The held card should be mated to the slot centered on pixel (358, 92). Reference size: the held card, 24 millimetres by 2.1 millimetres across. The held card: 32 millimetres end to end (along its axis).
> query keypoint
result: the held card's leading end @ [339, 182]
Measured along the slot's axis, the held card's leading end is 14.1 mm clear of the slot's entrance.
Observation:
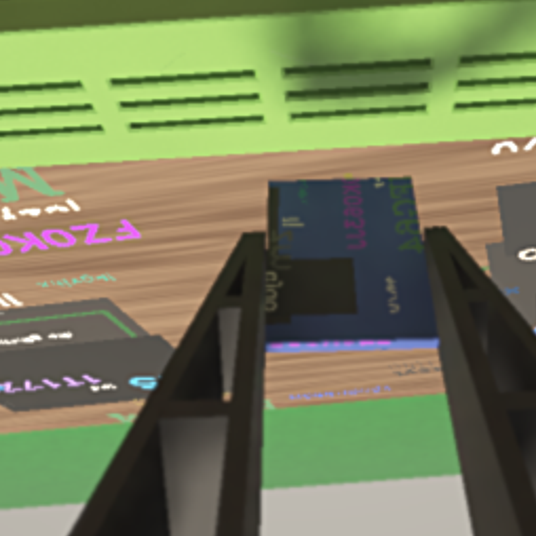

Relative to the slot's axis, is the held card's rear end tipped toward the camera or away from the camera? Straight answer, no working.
Toward

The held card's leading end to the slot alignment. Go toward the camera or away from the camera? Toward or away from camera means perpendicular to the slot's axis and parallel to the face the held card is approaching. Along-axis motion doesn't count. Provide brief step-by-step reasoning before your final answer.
Leading end at [339, 182], slot at [358, 92]
Gap along the axis ≈ 14.1 mm
Pushed straight in, it lands at [334, 109]
Its miss has a component of 16.0 px away from the camera
Scale that way ≈ 2.98 px/mm
Offset = 16.0 / 2.98 = 5.4 mm
=> Toward
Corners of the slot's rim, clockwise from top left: [287, 92], [429, 83], [428, 91], [288, 100]
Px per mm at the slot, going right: 5.8
